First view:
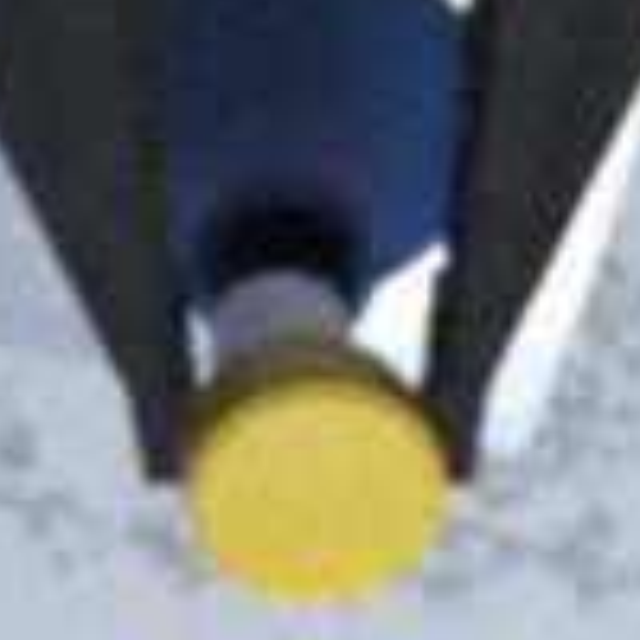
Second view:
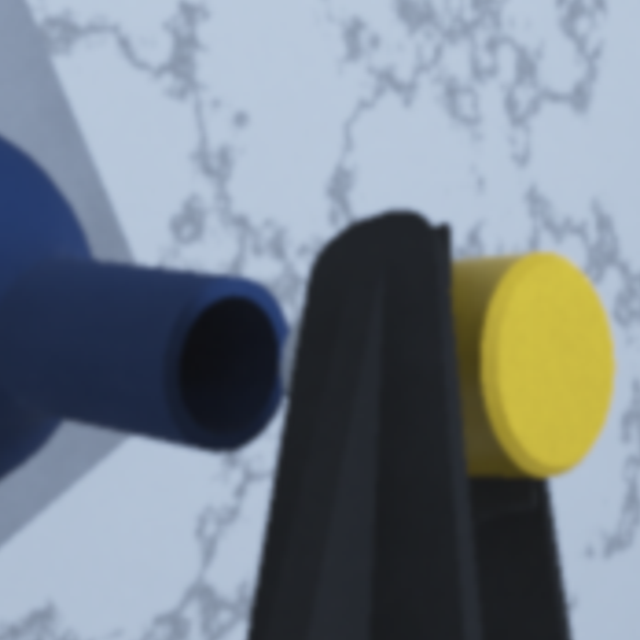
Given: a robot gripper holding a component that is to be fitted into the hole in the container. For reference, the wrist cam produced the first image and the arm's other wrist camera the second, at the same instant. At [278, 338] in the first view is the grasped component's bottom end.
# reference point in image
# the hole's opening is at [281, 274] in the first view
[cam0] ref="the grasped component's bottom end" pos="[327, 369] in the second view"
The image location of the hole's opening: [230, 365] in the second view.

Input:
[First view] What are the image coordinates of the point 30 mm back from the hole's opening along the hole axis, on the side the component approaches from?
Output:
[277, 398]
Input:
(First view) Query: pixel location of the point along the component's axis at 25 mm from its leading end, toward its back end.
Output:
[311, 476]
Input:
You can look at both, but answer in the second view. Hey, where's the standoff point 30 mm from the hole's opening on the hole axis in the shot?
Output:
[452, 402]
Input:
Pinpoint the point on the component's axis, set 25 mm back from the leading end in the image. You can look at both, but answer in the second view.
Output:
[523, 364]
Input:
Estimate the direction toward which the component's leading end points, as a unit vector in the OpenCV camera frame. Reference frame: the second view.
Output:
[-0.77, 0.04, 0.64]
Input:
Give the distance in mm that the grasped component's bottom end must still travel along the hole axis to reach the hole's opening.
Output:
12.8 mm
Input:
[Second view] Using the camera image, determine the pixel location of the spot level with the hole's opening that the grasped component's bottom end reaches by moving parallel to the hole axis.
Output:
[240, 354]
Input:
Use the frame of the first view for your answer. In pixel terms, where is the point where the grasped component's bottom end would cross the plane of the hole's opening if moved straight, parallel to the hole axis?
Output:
[280, 290]
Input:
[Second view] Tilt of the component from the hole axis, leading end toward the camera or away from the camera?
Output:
Away
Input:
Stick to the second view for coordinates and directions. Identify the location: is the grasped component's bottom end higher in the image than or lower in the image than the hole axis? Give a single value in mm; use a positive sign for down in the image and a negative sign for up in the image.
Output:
-1.2
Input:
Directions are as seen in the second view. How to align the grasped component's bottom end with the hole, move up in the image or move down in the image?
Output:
Down
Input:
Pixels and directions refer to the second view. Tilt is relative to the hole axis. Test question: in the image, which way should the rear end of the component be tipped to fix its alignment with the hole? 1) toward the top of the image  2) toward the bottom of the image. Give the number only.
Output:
2
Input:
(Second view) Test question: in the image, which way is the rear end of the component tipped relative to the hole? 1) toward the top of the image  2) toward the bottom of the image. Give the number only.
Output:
1
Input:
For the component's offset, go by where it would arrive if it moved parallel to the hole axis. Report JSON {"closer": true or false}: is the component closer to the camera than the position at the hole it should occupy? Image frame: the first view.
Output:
{"closer": false}
